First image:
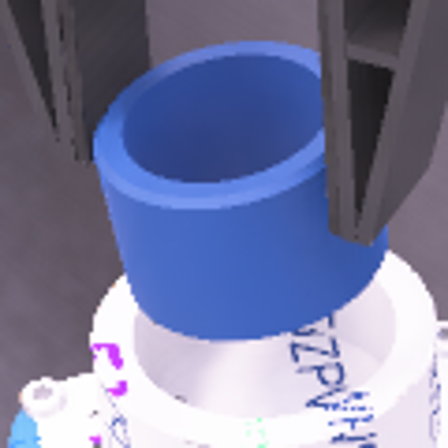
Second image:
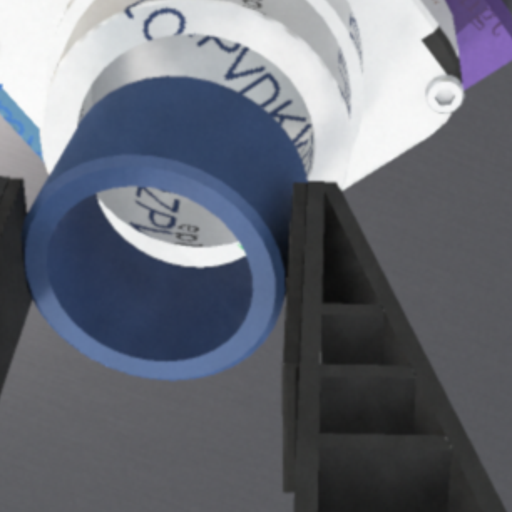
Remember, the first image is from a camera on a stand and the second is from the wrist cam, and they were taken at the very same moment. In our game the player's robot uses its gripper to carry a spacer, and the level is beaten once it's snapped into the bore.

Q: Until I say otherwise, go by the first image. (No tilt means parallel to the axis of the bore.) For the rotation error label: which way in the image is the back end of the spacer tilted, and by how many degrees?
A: Left, 7°
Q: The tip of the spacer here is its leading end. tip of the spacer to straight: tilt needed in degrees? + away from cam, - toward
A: +2°
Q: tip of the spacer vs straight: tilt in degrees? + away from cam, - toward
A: -2°
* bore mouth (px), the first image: [264, 328]
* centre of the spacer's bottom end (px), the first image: [258, 254]
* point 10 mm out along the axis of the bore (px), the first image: [260, 268]
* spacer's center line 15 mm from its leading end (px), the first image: [235, 160]
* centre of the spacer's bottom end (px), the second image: [186, 186]
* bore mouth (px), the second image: [195, 145]
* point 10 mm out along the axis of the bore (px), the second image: [189, 178]
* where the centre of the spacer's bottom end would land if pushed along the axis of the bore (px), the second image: [194, 145]
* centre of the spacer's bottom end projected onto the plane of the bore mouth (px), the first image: [263, 328]
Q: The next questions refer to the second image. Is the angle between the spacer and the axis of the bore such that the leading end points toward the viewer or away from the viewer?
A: toward
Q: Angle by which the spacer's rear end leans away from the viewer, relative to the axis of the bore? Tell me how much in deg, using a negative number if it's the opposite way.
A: 4
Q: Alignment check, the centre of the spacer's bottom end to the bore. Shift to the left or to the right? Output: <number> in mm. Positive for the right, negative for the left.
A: 0.1
